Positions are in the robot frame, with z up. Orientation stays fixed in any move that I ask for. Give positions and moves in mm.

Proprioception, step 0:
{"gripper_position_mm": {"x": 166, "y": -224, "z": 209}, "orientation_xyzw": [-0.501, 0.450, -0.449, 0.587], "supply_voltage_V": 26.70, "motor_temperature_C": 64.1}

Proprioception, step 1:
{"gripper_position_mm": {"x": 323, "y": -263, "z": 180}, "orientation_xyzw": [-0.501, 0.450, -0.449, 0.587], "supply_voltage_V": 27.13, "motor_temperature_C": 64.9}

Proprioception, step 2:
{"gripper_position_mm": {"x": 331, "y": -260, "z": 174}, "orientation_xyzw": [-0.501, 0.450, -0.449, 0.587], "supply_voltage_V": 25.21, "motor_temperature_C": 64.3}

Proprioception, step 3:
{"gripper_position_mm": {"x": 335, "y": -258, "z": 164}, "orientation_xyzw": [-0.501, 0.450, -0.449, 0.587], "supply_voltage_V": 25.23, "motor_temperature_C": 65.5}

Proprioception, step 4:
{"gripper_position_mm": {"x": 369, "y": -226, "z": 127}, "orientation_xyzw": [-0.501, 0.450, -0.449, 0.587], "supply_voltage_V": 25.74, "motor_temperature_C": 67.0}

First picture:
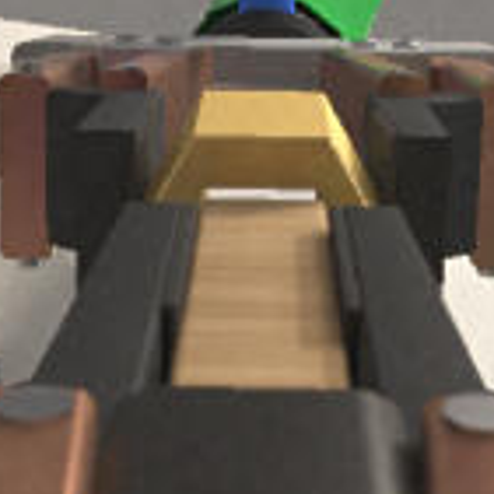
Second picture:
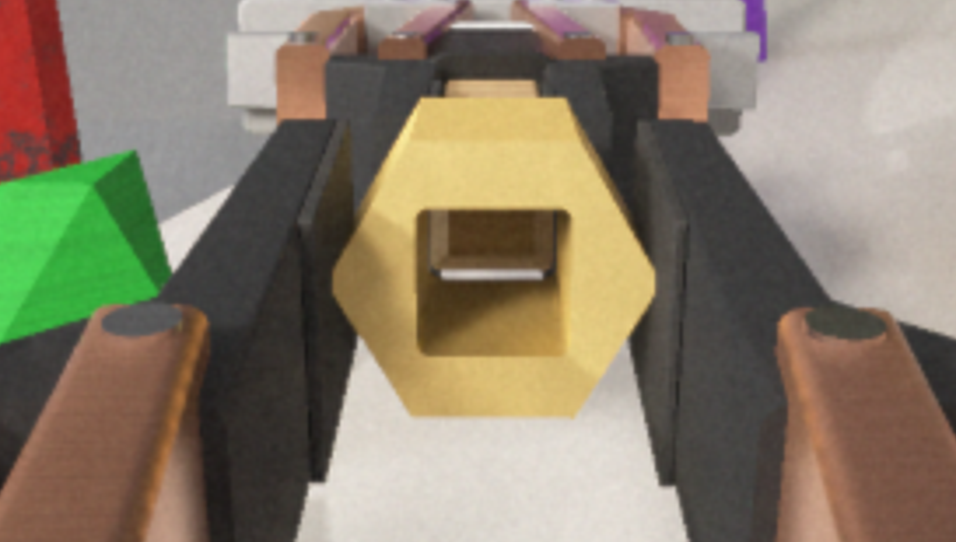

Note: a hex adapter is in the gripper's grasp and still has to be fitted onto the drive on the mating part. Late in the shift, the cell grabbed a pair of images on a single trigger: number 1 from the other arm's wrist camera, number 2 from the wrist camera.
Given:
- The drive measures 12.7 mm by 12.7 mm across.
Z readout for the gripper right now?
127 mm
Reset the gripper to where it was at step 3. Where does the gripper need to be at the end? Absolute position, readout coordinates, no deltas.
{"x": 335, "y": -258, "z": 164}
